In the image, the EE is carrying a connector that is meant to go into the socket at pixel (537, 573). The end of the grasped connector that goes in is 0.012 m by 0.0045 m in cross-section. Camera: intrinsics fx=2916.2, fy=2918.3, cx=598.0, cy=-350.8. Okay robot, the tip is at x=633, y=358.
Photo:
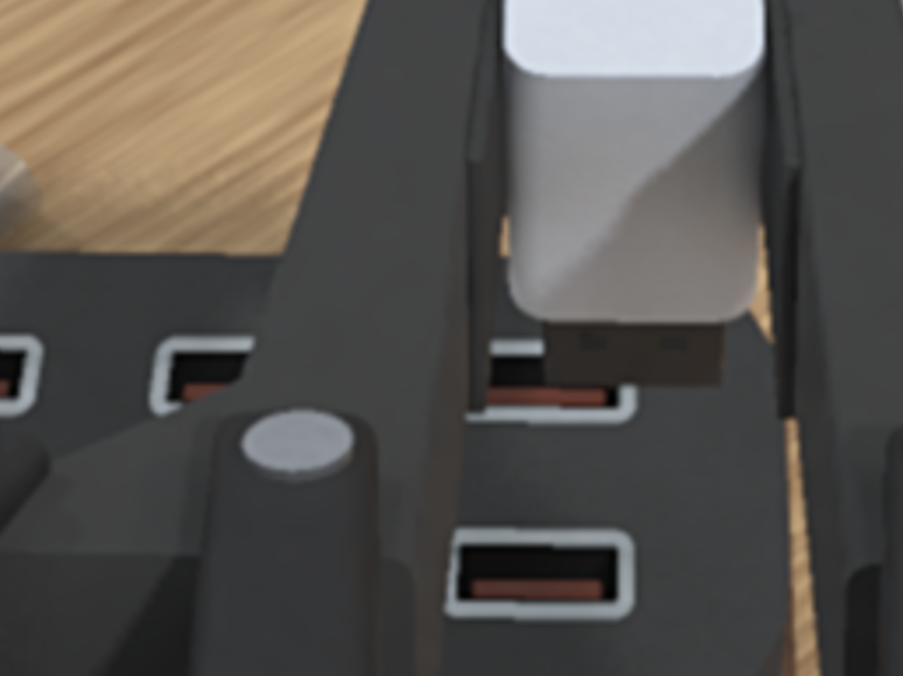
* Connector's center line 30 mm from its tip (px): x=634, y=95
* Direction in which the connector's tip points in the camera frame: [0.01, 0.70, 0.71]
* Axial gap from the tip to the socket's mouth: 32.3 mm
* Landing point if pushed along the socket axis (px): x=631, y=584
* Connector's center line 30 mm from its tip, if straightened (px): x=636, y=95
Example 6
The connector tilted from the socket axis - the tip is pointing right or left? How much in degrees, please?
0 degrees
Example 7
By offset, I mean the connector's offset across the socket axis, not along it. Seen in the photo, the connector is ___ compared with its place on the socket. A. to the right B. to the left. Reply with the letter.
A
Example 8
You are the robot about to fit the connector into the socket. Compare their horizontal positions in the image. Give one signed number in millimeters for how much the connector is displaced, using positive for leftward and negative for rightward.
-7.1 mm
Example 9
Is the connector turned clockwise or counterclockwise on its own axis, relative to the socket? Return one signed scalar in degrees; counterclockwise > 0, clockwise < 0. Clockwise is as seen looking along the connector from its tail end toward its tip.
0
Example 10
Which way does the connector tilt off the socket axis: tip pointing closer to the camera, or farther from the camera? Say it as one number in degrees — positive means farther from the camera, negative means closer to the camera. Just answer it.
0
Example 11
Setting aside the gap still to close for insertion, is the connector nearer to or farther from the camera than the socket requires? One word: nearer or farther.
nearer
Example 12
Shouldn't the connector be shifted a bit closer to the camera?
No
